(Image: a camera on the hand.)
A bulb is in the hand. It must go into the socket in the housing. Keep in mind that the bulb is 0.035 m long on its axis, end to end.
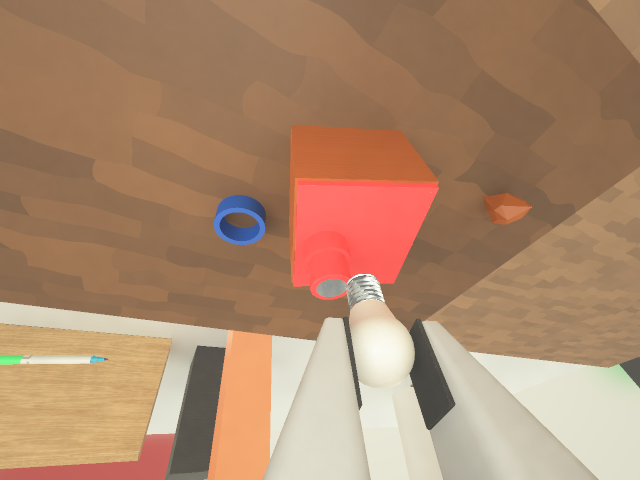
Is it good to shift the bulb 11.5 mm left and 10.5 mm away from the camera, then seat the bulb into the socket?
No. Swing the bulb's tail end 8° away from the camera, pivoting on its leading end. Then make that move, and guide it straight in.
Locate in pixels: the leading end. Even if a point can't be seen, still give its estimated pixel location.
(362, 284)
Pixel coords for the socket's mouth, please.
(331, 288)
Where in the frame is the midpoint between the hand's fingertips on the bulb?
(376, 332)
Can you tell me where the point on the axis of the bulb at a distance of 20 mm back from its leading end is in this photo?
(374, 334)
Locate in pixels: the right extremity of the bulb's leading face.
(378, 281)
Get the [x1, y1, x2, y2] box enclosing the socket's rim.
[316, 278, 347, 297]
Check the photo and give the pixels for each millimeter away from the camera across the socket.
1.4
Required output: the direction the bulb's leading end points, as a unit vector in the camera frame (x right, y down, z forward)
[-0.06, -0.61, 0.79]
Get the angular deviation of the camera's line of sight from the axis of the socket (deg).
56
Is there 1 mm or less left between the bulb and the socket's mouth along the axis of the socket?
no
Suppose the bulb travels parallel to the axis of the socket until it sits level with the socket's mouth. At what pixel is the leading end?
(357, 266)
